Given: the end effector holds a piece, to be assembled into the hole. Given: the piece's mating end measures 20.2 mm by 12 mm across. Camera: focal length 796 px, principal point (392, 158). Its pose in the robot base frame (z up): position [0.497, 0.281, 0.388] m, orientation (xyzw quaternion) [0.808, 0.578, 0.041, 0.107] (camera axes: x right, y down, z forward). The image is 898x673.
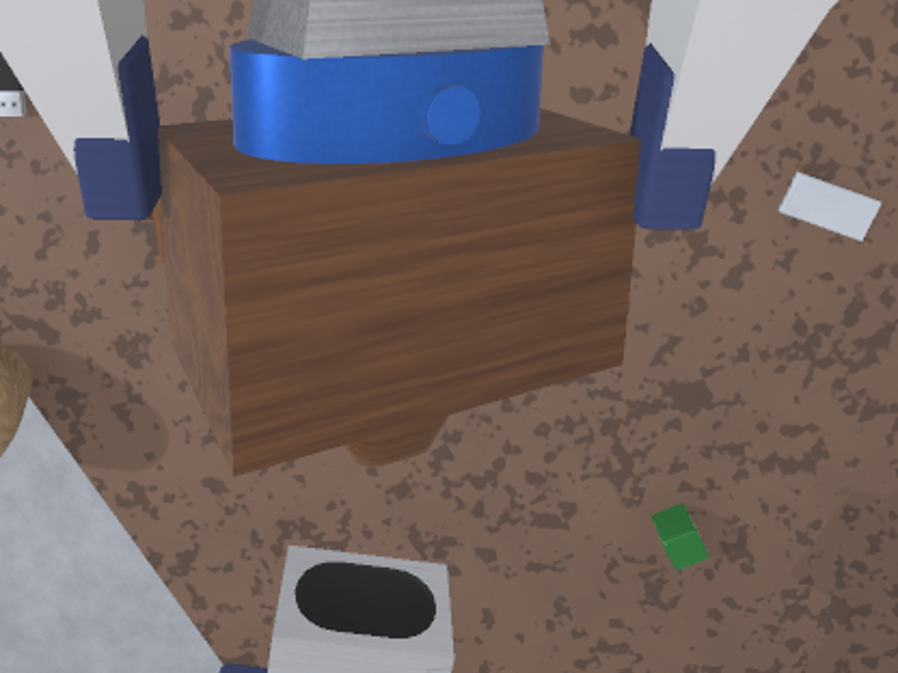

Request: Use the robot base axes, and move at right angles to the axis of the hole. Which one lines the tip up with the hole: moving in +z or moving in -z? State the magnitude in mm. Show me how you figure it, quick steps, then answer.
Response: Move right ≈ 0.1 mm, along [0.47, 0.88, 0.04]
Move away from the camera ≈ -1.9 mm, along [-0.02, 0.05, -1.00]
z: 0.1 × 0.04 + -1.9 × -1.0 = 1.9 mm
Answer: +z, 1.9 mm

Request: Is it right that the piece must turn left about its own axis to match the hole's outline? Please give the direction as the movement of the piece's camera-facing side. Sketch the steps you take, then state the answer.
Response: Across its tip, its midline runs from (349, 456) to (429, 433)
Matched to the hole, that would run from (346, 444) to (435, 445)
So it's rolled about 27° right
Answer: yes

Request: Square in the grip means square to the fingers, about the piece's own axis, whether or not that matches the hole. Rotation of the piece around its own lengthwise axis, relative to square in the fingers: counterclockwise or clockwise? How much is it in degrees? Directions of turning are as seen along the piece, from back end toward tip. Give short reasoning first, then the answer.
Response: Across its tip, its midline runs from (349, 456) to (429, 433)
Square in the fingers, that would run from (346, 444) to (435, 445)
So it's rolled about 27° counterclockwise
Answer: counterclockwise, 27°

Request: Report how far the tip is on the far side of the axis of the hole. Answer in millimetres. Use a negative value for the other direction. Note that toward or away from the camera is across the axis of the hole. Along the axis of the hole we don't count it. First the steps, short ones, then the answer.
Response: Tip at (390, 444), hole at (365, 598)
Gap along the axis ≈ 25.0 mm
Pushed straight in, it lands at (366, 588)
Its miss has a component of 10.0 px away from the camera
Scale that way ≈ 5.36 px/mm
Offset = 10.0 / 5.36 = 1.9 mm
Answer: 1.9

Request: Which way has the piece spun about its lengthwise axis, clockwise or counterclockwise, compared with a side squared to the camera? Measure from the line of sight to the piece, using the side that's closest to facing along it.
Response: counterclockwise

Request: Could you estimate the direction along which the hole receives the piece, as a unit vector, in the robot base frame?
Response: [0.88, -0.46, -0.04]

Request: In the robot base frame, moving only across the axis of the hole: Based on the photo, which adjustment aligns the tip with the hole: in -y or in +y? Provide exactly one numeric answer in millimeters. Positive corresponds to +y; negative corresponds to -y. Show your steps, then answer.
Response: Move right ≈ 0.1 mm, along [0.47, 0.88, 0.04]
Move away from the camera ≈ -1.9 mm, along [-0.02, 0.05, -1.00]
y: 0.1 × 0.88 + -1.9 × 0.05 = 0.0 mm
Answer: 0.0

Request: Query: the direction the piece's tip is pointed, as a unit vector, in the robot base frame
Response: [0.94, -0.34, -0.04]

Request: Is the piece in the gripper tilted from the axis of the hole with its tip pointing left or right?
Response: right

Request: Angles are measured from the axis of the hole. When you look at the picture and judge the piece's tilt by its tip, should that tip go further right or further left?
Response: The tip should go further left.
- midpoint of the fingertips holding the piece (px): (393, 204)
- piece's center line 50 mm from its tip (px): (394, 94)
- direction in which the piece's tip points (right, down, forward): [-0.01, 0.96, 0.27]
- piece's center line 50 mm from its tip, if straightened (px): (448, 99)
